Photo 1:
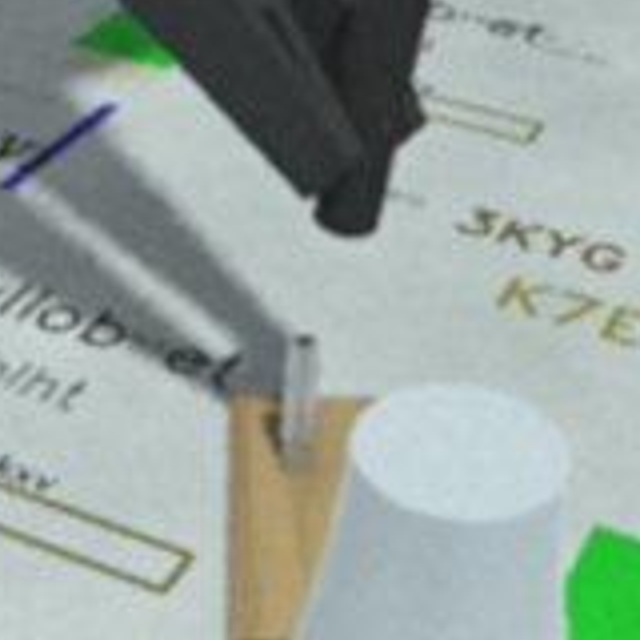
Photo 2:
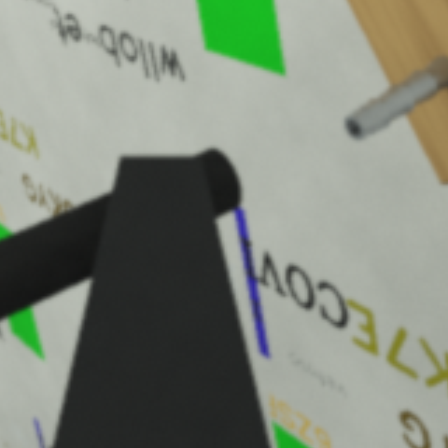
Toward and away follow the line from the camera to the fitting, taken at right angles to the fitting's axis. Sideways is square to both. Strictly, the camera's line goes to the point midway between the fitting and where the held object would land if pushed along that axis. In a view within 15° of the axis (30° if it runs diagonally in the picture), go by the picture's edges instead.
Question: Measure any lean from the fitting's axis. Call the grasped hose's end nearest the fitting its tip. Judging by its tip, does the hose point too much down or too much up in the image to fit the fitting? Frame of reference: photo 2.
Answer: down
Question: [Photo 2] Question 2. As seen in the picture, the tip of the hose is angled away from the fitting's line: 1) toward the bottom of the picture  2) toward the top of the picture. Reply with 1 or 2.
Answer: 1
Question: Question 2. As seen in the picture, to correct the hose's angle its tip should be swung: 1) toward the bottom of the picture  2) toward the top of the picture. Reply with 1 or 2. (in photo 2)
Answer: 2
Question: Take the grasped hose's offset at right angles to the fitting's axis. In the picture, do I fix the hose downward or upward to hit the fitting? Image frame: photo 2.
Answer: Fix it downward in the picture.
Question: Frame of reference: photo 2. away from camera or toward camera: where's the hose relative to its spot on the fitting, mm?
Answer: away from camera, 4 mm
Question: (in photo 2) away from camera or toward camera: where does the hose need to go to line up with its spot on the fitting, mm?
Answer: toward camera, 4 mm
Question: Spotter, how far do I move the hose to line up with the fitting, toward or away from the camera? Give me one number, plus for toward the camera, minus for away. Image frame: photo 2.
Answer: +4 mm
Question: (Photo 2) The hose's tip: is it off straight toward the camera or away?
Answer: Toward, by 5°.
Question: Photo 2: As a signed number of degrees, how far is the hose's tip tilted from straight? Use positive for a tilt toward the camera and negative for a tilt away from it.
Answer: +5°
